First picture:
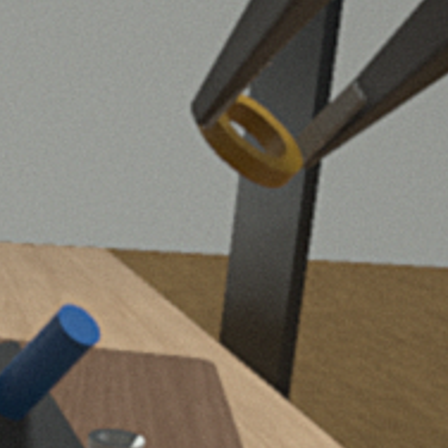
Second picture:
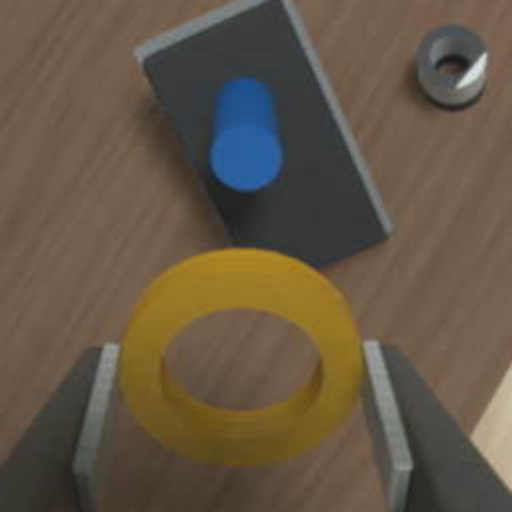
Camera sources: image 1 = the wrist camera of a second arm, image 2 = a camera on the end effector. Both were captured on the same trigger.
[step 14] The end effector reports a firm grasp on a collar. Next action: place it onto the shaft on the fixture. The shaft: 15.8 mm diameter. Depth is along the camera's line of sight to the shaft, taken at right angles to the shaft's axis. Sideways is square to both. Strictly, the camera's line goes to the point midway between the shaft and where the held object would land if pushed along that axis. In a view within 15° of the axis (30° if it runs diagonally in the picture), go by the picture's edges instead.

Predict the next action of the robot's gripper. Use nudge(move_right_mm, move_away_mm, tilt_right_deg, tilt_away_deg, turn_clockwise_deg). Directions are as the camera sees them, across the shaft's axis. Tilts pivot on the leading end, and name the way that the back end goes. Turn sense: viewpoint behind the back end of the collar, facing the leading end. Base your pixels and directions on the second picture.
nudge(1.7, 0.4, 0, 0, 0)
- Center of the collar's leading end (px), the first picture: [240, 145]
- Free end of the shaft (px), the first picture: [79, 324]
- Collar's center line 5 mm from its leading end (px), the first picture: [253, 132]
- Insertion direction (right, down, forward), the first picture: [-0.52, 0.62, 0.60]
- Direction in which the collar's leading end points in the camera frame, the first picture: [-0.52, 0.62, 0.60]
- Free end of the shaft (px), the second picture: [246, 157]
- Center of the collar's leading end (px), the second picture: [241, 350]
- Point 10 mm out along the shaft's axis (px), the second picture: [246, 173]
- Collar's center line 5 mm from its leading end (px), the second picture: [241, 371]
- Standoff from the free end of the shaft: 78 mm
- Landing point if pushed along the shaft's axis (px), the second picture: [238, 156]
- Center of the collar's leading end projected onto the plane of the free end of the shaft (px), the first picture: [75, 322]
